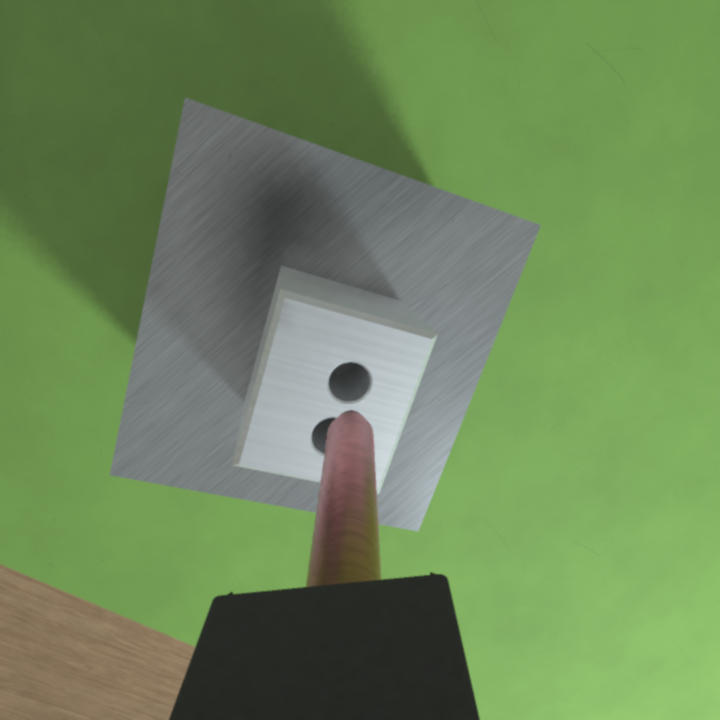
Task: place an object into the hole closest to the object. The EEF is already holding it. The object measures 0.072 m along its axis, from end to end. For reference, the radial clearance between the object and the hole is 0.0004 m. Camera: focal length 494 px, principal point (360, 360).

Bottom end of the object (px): (351, 422)
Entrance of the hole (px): (349, 382)
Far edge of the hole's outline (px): (355, 401)
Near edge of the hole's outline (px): (343, 363)
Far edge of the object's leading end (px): (354, 434)
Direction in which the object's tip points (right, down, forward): [0.00, -0.32, 0.95]
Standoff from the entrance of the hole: 14.6 mm
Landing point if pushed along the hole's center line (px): (342, 394)
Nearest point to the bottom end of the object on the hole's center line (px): (359, 409)
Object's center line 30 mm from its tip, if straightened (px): (379, 516)
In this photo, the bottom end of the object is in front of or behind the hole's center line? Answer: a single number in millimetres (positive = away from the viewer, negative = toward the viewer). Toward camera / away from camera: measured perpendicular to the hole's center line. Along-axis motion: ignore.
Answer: 2.2
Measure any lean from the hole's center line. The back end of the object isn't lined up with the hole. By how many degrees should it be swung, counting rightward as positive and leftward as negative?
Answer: +8°
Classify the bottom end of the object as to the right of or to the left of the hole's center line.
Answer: Left
